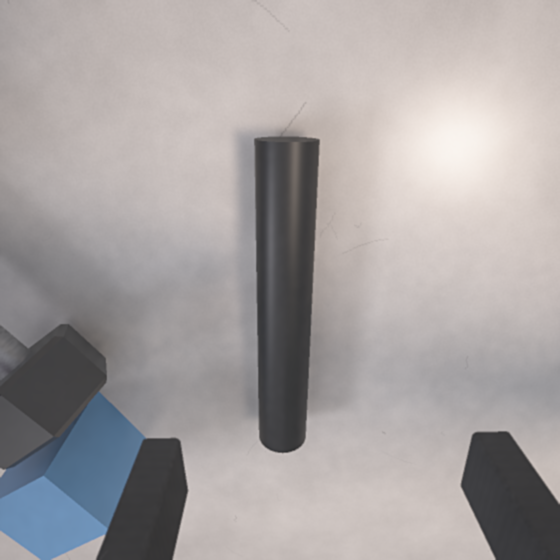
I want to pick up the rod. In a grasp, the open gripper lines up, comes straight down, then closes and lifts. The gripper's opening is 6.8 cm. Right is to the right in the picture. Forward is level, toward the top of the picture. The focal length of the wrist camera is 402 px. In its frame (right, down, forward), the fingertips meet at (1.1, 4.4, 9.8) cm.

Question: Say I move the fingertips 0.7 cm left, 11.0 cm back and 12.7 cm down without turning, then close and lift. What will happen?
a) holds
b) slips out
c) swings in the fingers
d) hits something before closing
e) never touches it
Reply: a
